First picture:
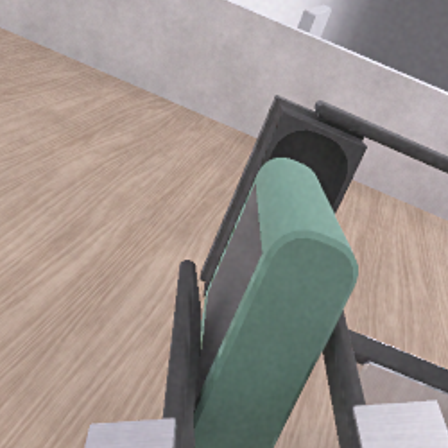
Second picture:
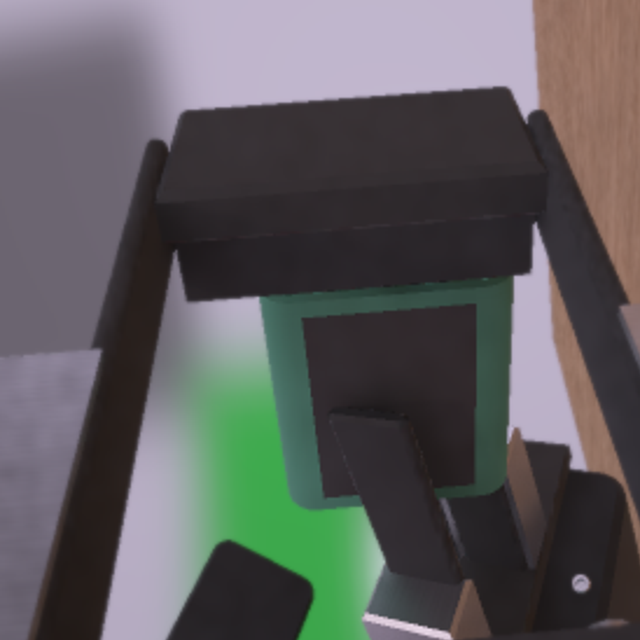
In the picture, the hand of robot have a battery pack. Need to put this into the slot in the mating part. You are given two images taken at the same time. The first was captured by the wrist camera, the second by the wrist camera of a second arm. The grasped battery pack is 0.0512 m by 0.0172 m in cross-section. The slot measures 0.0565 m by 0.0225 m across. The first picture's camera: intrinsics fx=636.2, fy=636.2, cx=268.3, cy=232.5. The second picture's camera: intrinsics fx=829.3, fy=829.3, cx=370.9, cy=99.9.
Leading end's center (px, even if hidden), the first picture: [259, 244]
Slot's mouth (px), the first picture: [282, 224]
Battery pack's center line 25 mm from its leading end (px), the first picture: [263, 279]
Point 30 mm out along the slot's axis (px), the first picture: [290, 261]
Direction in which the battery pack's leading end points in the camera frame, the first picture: [-0.04, -0.32, 0.95]
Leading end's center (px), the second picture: [384, 261]
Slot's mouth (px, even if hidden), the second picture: [356, 243]
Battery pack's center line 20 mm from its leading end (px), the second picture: [389, 336]
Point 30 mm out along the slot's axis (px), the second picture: [365, 359]
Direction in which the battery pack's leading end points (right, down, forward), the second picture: [-0.05, -0.88, -0.48]
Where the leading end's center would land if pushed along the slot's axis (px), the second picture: [382, 224]
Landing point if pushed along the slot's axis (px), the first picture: [259, 233]

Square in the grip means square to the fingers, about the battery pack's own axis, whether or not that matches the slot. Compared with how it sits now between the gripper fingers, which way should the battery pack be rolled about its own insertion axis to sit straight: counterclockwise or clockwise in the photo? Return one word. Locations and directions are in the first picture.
counterclockwise

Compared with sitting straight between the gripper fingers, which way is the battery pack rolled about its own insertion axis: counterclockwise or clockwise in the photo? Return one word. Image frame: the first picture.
clockwise

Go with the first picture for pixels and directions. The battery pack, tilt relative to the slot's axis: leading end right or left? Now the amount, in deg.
0°

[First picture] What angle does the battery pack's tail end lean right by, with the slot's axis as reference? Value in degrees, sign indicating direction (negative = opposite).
0

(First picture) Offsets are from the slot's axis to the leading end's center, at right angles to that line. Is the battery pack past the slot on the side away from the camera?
Yes

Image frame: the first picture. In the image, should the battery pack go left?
No

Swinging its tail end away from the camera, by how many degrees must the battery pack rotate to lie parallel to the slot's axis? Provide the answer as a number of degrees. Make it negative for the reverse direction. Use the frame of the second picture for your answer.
0
